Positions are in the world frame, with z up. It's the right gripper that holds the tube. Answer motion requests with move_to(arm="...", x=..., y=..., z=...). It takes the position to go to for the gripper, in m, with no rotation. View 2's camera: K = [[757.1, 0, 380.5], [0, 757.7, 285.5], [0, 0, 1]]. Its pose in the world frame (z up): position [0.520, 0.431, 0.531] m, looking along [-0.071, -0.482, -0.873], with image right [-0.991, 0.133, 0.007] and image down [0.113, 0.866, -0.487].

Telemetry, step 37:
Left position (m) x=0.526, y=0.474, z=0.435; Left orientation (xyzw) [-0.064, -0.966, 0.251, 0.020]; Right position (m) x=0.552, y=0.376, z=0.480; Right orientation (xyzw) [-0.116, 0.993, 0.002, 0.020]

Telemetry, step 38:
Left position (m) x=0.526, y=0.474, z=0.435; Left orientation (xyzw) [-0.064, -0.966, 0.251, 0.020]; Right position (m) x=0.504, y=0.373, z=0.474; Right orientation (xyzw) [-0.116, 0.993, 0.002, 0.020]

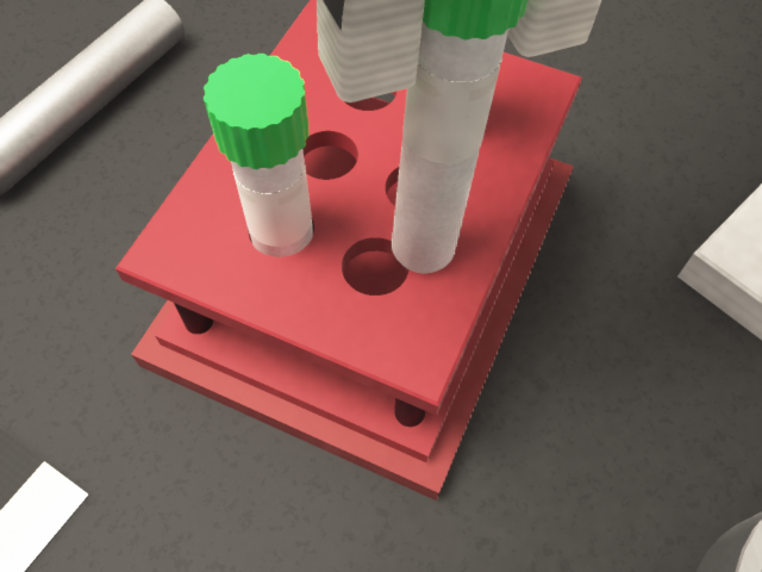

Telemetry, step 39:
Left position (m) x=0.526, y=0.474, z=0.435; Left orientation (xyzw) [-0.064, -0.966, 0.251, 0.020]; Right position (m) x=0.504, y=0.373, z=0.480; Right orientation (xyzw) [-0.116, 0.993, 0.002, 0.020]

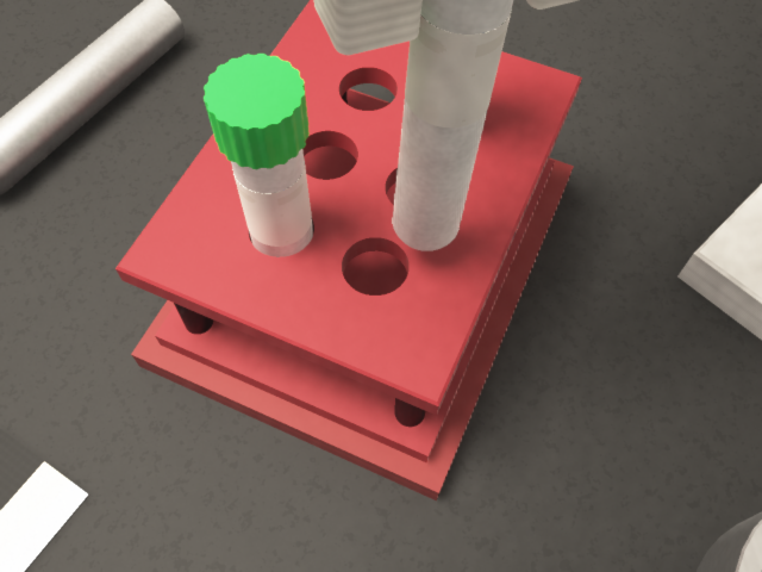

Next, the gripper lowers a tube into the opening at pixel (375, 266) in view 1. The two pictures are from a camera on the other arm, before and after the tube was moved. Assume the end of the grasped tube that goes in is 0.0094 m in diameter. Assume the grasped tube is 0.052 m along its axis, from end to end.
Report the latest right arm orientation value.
[-0.116, 0.993, 0.002, 0.020]

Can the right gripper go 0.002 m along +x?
move_to(arm="right", x=0.506, y=0.373, z=0.480)
